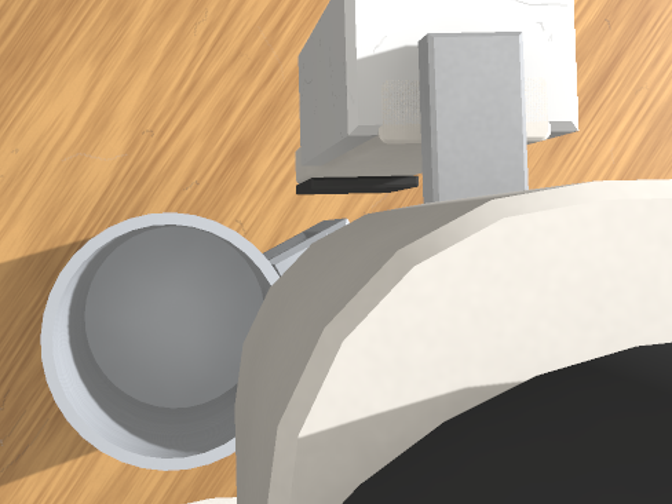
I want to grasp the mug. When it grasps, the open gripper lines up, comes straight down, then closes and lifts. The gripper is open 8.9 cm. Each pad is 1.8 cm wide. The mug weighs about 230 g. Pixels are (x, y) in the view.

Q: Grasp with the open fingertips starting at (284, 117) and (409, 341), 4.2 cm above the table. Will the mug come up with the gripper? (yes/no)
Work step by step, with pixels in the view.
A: Way in: clear.
The fingers overlap it by 4.7 cm from their tips.
Width at the pads: 1.1 cm
Once gripped, the pads press on it head-on.
Weight: about 230 g
Center of mass: (188, 316), 5.7 cm horizontally from the middle of where it's gripped
The pads can hold that.
Answer: yes
